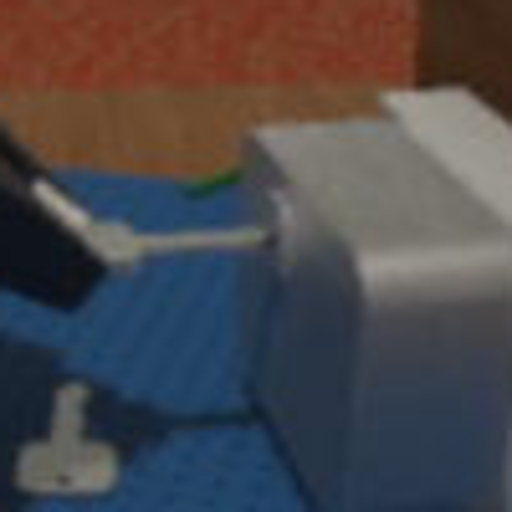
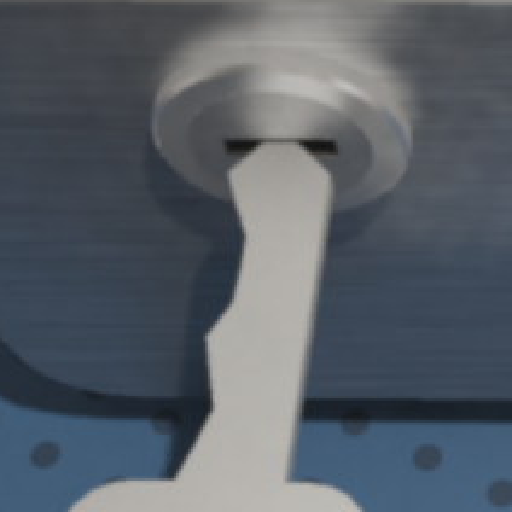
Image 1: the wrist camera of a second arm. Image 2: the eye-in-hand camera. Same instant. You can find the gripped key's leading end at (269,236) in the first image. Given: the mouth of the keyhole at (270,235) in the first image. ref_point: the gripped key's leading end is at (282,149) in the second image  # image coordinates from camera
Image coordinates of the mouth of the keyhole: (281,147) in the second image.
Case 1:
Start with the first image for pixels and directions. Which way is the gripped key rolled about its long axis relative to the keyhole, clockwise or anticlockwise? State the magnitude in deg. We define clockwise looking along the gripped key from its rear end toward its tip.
0.0 deg
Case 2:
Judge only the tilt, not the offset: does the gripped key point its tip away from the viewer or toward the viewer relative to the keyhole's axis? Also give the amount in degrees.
0.6 deg toward
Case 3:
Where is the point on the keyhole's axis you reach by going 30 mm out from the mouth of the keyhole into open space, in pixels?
(133,246)
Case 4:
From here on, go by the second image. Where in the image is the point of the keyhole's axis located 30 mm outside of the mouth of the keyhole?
(227,496)
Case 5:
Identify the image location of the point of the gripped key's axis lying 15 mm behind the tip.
(255,312)
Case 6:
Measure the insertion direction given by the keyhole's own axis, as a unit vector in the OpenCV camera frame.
[0.01, -0.83, 0.56]
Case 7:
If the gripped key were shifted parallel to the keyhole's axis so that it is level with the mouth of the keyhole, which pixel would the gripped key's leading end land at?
(283,147)
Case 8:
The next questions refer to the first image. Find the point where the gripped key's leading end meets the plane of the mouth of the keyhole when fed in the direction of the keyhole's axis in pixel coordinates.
(270,236)
